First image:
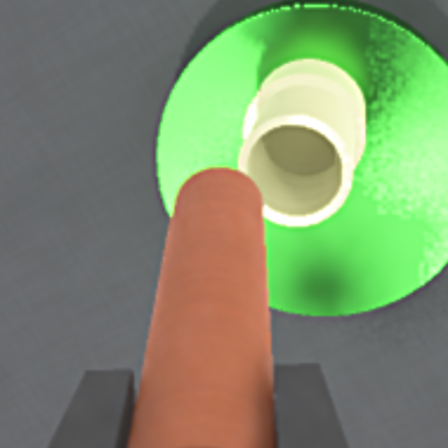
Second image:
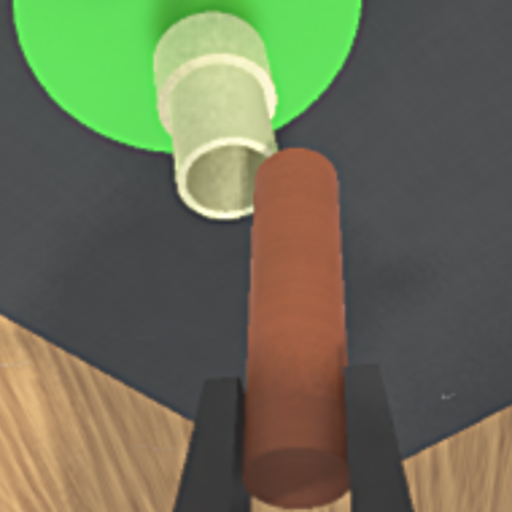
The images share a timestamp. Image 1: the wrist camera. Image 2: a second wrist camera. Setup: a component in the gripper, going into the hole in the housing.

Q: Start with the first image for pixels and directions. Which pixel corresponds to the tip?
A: [218, 207]

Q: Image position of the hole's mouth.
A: [294, 171]

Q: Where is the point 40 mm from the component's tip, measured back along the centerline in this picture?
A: [207, 372]

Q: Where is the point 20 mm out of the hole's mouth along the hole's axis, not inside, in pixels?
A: [282, 218]

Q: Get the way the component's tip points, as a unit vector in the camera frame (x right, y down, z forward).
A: [-0.02, -0.26, 0.97]

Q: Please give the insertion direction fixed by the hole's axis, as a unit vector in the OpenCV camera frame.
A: [0.13, -0.18, 0.98]

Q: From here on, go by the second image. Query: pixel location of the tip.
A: [295, 182]

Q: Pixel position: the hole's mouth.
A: [229, 179]

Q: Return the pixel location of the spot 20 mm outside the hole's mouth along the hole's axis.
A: [243, 261]

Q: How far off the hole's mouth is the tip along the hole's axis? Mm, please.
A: 8.0 mm

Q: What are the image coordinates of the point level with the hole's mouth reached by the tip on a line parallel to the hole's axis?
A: [288, 151]

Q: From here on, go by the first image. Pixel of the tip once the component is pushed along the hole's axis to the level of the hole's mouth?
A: [227, 189]

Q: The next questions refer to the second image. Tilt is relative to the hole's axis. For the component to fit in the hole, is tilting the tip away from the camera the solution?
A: No

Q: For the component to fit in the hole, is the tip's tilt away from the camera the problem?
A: Yes

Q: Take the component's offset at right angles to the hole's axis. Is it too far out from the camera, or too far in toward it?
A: Too far in toward the camera, 3.6 mm.

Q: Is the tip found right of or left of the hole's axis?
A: Right

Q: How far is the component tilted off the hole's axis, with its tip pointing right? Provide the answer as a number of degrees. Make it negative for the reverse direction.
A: 8
